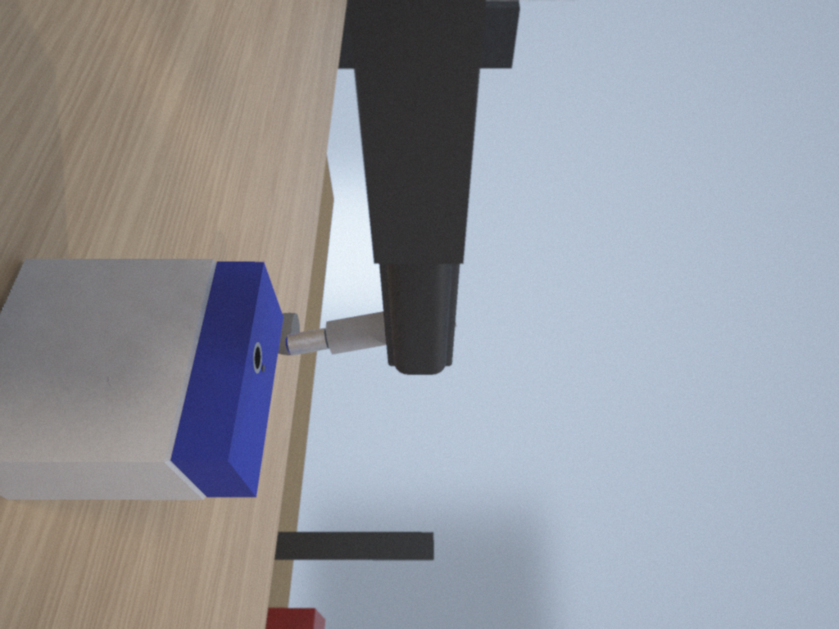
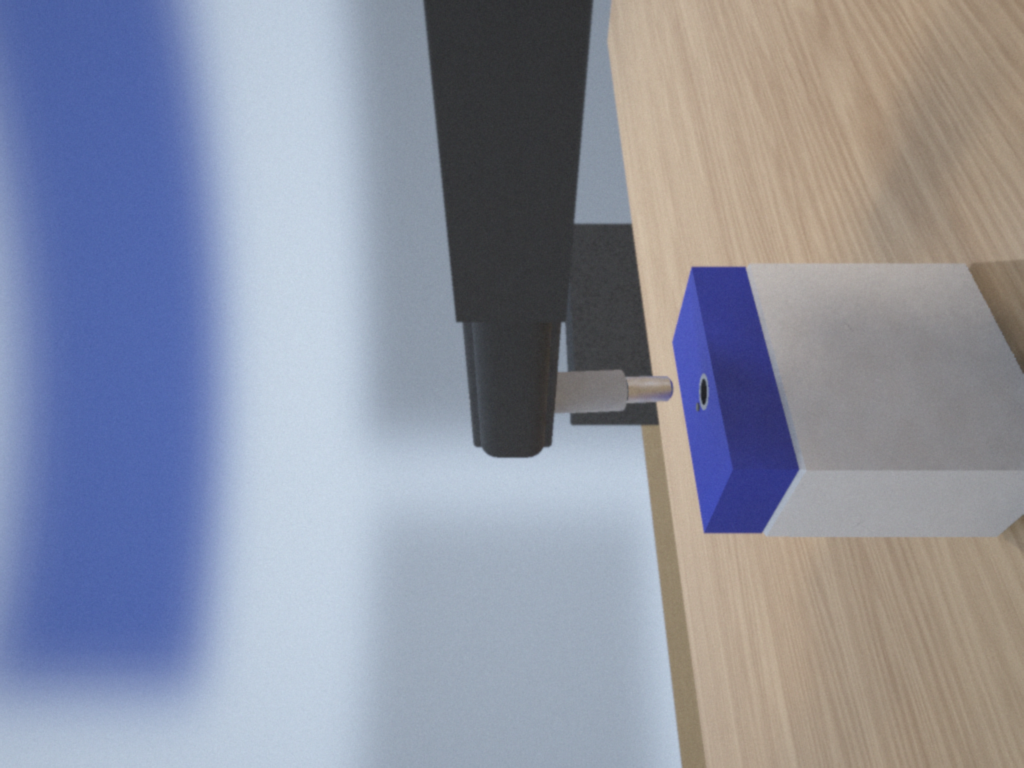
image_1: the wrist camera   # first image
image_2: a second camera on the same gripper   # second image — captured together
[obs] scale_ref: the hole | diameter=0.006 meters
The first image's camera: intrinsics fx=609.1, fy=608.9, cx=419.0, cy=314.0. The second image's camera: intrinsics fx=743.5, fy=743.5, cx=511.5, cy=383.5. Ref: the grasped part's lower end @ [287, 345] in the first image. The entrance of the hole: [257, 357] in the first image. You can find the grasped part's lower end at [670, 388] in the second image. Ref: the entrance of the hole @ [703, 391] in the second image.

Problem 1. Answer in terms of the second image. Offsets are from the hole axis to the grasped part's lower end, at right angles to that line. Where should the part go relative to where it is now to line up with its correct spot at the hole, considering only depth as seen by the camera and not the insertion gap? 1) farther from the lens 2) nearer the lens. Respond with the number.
1
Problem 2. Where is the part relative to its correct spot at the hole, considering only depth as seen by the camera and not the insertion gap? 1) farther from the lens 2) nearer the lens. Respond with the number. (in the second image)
2
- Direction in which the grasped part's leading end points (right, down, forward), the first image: [-0.98, 0.18, 0.03]
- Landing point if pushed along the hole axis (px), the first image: [255, 345]
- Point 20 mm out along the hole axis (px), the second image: [612, 391]
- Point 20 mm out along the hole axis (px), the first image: [335, 357]
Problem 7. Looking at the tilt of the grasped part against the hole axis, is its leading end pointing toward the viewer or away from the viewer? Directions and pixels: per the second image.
Away
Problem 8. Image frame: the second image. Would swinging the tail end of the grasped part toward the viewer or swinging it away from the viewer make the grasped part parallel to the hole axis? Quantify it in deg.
10° away
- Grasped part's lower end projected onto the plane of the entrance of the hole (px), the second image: [708, 388]
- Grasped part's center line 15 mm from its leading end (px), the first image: [345, 335]
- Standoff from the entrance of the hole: 8.2 mm
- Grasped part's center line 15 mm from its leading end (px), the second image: [602, 391]
